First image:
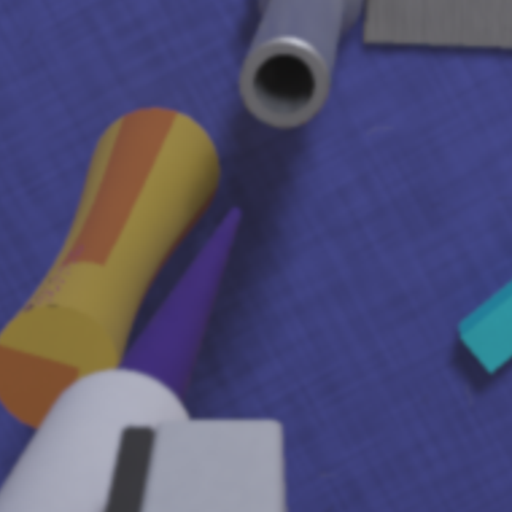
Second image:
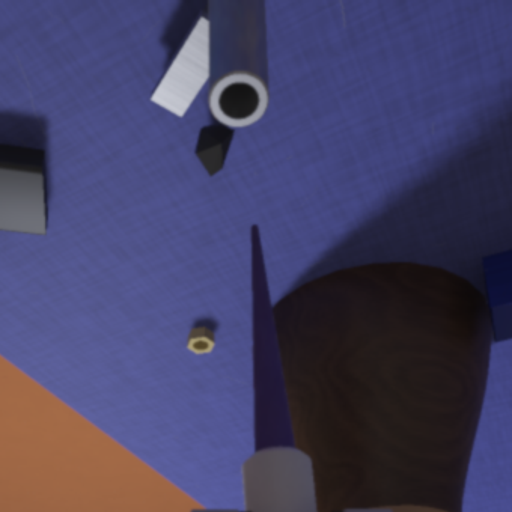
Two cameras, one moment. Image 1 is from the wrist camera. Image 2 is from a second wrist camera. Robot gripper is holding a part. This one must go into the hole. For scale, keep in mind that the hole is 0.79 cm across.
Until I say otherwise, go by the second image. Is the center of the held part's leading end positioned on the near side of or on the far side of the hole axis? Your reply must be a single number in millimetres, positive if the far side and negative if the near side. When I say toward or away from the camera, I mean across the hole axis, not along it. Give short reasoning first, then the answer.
The second image: leading end at (254, 227), hole at (238, 101)
The first image: leading end at (235, 214), hole at (284, 83)
Let g be the gap along the axis, d the offset away from the second image's camera, and s the offset to the right in the second image
s ≈ 2.2 mm
In the second image it looks 18.6 mm out along the axis: 0.61 g + 0.79 d - 0.01 s = 18.6
In the first image it looks 13.7 mm out along the axis: 0.3 g - 0.89 d + 0.34 s = 13.7
Solving: g = 34.4 mm, d = -3.0 mm
=> -3.0
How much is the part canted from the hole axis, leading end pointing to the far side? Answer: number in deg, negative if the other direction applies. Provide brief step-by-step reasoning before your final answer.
If it were straight, the part would be seen about 46° from end-on
It's seen about 48° from end-on
Its back end leans 48 - 46 = 2° to the far side, so its leading end points to the near side
=> -2
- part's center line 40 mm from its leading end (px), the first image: (136, 412)
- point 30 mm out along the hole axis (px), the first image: (259, 167)
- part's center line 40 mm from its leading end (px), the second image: (273, 437)
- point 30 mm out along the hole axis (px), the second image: (241, 221)
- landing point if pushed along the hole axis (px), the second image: (250, 85)
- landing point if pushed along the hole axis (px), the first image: (268, 108)
